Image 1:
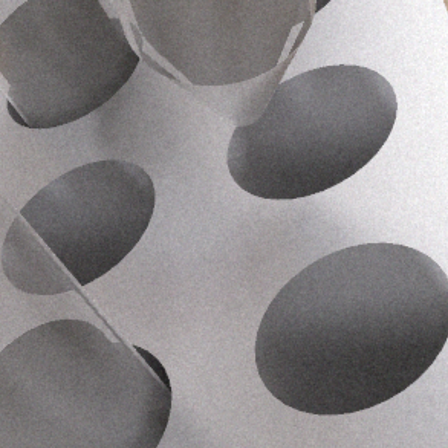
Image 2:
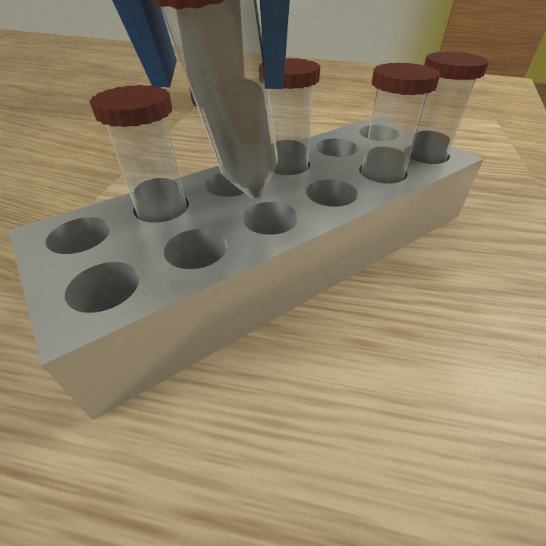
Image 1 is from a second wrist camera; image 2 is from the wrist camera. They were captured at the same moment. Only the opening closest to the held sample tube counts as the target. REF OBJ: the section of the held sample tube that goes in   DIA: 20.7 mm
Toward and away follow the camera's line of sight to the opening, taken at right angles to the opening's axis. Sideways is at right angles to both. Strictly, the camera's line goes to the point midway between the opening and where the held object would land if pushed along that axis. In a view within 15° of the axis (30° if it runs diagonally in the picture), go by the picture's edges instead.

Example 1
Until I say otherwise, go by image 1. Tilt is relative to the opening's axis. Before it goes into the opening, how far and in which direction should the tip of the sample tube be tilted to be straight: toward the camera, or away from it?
19.6° toward the camera
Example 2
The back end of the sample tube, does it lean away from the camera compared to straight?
No
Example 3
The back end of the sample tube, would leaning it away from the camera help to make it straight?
Yes
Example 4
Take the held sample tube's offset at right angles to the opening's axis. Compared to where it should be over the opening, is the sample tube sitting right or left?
left
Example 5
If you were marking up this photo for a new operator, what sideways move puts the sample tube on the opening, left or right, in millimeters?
Right, 6 mm
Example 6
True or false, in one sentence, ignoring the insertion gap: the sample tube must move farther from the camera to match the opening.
True, it must move farther from the camera.
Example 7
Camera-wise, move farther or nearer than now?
Farther
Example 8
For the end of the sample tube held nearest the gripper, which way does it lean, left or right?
right
